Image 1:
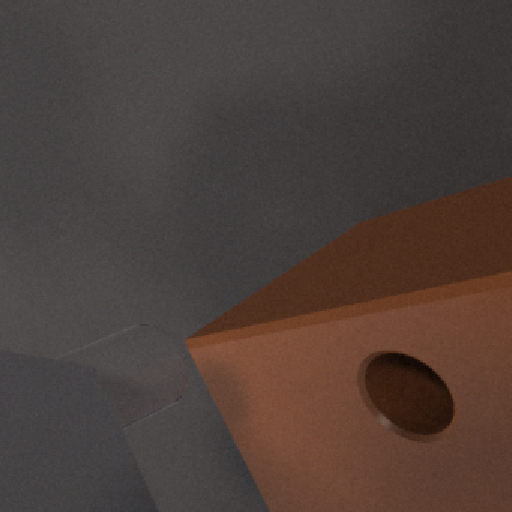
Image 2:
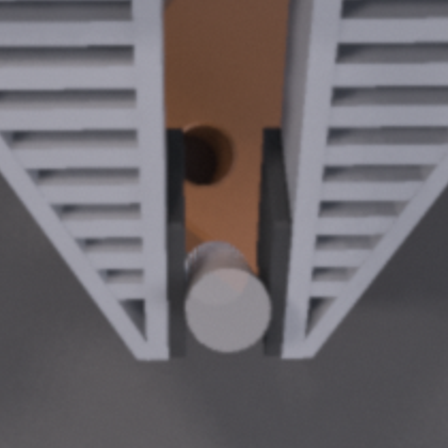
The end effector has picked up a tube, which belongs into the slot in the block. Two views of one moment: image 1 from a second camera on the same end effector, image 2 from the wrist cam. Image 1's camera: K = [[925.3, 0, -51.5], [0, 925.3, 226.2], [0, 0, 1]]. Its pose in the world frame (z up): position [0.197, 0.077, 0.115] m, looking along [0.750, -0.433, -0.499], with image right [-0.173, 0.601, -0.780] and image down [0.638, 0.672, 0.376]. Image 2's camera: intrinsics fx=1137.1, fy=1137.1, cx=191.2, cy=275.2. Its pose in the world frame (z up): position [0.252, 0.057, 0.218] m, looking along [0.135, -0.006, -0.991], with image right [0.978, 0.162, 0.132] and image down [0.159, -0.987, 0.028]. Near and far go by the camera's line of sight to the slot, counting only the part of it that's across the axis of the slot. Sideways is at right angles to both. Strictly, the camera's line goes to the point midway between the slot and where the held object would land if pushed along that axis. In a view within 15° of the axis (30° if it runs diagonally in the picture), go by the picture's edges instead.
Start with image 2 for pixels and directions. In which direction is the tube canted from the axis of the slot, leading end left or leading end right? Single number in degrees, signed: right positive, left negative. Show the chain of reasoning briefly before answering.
Leading end at [215, 272]
30 mm back along its center line: [224, 298]
If it were straight, that would be at [254, 278]
The difference has a component of 29.0 px left
At about 8.18 px/mm, that's 29.0 / 8.18 = 3.5 mm
Its rear end leans asin(3.5 / 30) = 7° that way, so its leading end points right
Final answer: 7

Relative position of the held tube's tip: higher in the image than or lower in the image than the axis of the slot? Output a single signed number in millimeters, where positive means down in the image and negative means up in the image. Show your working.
Leading end at [215, 272], slot at [203, 155]
Gap along the axis ≈ 20.0 mm
Pushed straight in, it lands at [197, 269]
Its miss has a component of 114.1 px down in the image
Scale that way ≈ 6.11 px/mm
Offset = 114.1 / 6.11 = 18.7 mm
Final answer: 18.7

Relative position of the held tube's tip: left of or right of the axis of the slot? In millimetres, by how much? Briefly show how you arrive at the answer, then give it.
Leading end at [215, 272], slot at [203, 155]
Gap along the axis ≈ 20.0 mm
Pushed straight in, it lands at [197, 269]
Its miss has a component of 6.8 px left
Scale that way ≈ 6.04 px/mm
Offset = 6.8 / 6.04 = 1.1 mm
Final answer: 1.1 mm left

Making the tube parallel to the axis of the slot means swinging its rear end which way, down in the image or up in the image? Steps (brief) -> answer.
Leading end at [215, 272]
30 mm back along its center line: [224, 298]
If it were straight, that would be at [254, 278]
The difference has a component of 20.3 px down in the image
At about 8.29 px/mm, that's 20.3 / 8.29 = 2.4 mm
Its rear end leans asin(2.4 / 30) = 5° that way, so its leading end points up in the image
Final answer: Up
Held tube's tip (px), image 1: [157, 363]
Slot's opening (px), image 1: [405, 396]
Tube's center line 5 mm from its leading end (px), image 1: [124, 378]
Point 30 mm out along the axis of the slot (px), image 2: [235, 138]
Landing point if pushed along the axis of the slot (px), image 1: [269, 287]

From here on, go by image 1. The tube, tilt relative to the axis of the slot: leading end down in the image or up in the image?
Down

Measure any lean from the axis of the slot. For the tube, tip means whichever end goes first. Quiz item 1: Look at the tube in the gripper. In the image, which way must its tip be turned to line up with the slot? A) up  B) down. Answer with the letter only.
A
